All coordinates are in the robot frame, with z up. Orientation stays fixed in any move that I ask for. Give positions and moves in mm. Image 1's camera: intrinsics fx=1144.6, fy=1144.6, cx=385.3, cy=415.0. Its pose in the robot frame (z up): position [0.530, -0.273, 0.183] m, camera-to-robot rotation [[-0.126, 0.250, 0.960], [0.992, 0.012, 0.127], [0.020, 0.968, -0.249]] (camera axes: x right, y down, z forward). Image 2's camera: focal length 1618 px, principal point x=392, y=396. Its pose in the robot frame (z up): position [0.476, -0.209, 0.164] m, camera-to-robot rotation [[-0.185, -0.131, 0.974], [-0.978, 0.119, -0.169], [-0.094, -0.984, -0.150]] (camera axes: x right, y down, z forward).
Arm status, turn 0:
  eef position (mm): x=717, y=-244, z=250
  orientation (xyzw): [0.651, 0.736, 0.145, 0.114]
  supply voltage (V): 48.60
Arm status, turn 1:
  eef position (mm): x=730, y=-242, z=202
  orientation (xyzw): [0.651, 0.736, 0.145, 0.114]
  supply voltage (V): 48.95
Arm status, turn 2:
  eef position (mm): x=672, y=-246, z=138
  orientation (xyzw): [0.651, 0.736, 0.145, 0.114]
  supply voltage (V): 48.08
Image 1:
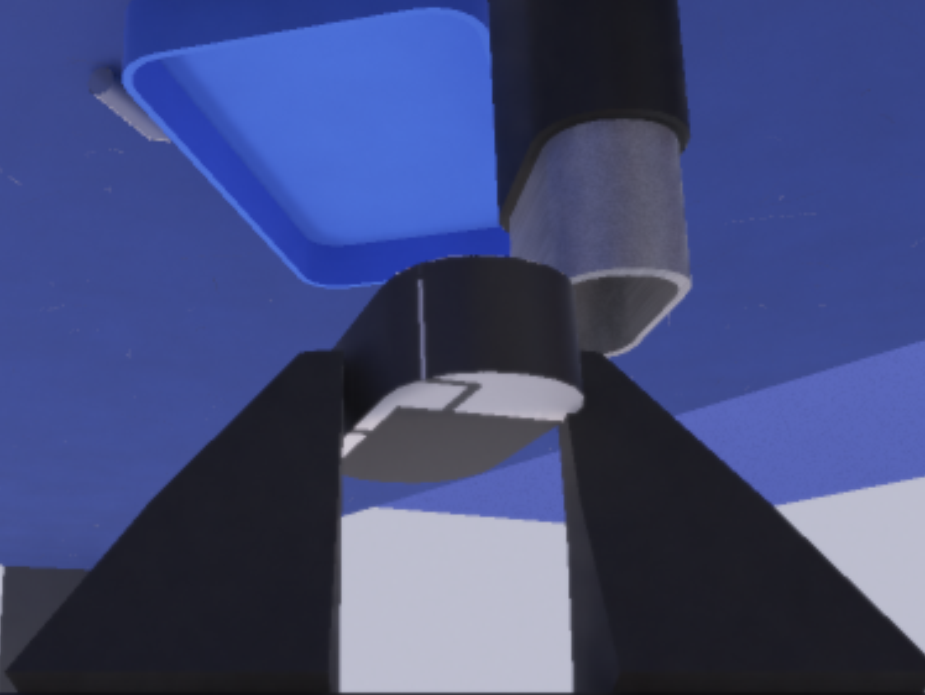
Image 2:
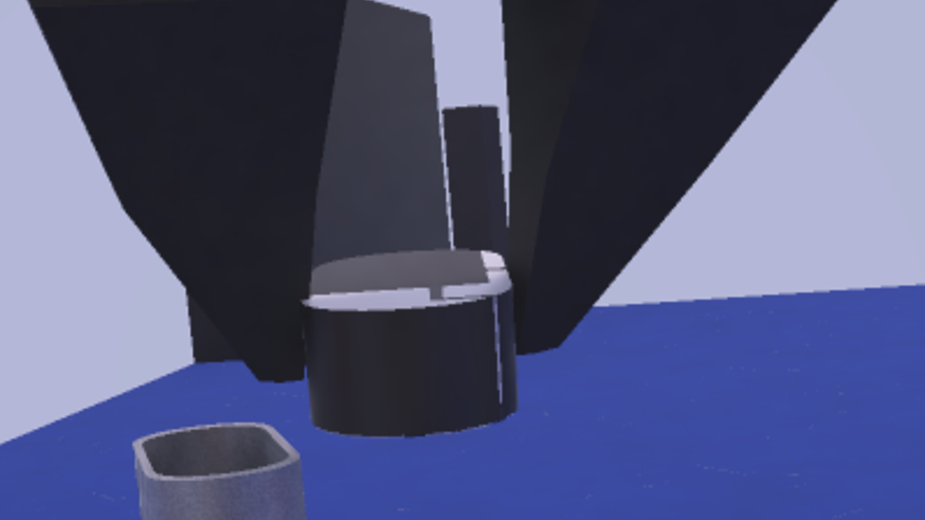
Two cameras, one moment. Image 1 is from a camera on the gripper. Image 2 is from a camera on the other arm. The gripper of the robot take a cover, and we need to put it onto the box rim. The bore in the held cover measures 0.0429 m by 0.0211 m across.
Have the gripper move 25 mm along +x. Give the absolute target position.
x=697, y=-246, z=138

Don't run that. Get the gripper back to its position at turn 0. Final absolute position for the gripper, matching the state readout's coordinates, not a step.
x=717, y=-244, z=250
